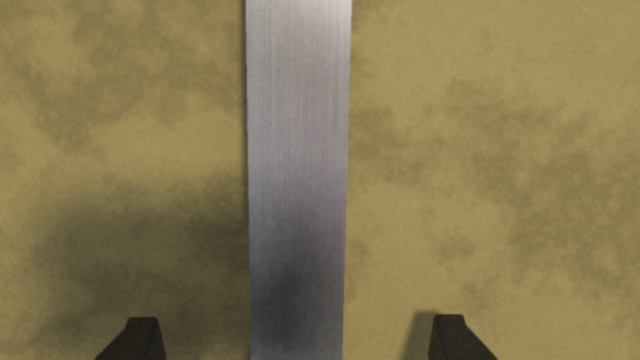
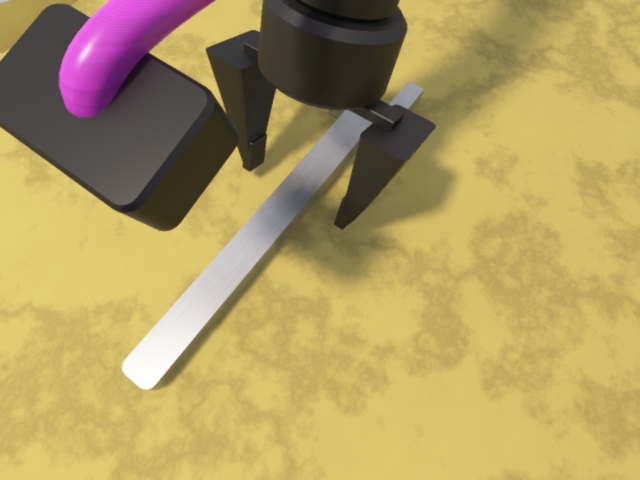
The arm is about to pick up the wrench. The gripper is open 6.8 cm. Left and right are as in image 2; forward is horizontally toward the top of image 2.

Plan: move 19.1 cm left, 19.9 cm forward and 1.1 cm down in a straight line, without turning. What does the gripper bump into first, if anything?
The wrench
